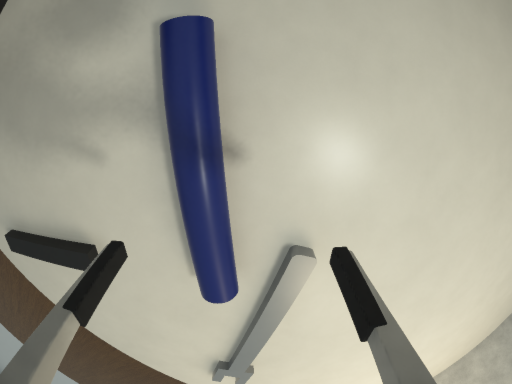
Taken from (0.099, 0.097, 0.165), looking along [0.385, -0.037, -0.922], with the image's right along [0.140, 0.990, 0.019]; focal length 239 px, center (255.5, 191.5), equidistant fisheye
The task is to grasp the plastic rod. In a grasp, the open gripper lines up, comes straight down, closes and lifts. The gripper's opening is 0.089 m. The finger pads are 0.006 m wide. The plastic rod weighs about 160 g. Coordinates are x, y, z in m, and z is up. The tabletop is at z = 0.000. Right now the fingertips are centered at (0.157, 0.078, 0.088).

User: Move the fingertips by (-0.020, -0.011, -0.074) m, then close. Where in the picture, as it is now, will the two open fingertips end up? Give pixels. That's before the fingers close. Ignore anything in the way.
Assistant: (150, 162) and (280, 163)

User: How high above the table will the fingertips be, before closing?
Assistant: 0.014 m

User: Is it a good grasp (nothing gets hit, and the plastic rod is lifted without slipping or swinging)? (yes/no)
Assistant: yes
